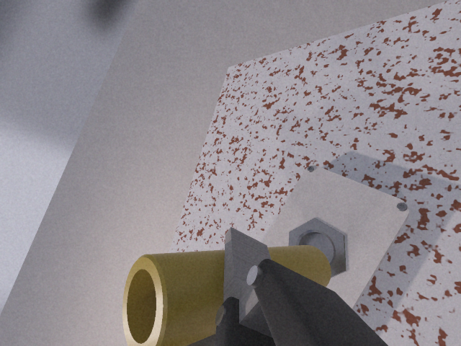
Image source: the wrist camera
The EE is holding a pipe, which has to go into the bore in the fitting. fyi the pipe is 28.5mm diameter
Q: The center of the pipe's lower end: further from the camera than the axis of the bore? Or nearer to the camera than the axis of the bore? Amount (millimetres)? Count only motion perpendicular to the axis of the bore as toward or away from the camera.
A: 12.0 mm nearer

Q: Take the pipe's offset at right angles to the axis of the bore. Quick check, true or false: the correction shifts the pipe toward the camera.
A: False

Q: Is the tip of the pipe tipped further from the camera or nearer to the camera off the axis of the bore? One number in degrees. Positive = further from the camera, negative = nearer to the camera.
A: -7

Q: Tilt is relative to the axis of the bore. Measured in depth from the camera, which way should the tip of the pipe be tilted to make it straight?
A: Away from the camera

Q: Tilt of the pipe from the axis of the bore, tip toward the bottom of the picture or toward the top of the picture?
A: up

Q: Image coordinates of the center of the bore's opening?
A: (314, 249)

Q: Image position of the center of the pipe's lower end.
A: (309, 267)

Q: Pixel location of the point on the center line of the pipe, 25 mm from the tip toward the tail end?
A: (289, 271)

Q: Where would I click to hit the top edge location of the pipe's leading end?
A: (307, 245)

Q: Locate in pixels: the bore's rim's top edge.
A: (314, 231)

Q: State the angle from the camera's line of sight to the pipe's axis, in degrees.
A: 27

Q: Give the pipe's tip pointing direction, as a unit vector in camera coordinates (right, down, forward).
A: [0.70, 0.20, 0.69]

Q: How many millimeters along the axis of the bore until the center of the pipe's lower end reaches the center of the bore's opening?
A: Can't tell exactly from this far: roughly 33 to 56 mm. A closer look would settle it.

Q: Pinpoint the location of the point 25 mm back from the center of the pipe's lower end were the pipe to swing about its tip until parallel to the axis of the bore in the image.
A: (294, 267)

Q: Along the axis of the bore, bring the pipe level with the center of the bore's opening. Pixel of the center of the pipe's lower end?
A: (329, 267)

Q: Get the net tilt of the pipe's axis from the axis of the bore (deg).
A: 9
